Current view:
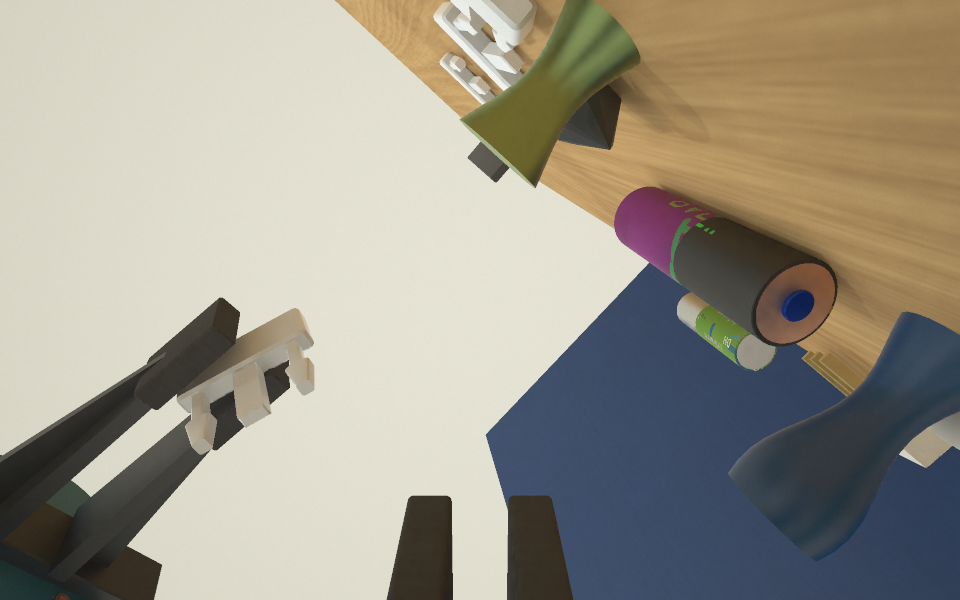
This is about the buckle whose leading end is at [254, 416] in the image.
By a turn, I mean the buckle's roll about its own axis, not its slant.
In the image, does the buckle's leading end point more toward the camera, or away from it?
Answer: toward
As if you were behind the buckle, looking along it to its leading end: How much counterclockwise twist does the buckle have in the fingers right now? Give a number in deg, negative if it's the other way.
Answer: 14
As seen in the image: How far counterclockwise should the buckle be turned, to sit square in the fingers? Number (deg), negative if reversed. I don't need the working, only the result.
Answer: 14
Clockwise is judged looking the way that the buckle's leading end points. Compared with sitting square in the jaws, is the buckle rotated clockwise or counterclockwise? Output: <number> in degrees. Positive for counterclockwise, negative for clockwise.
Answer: 14
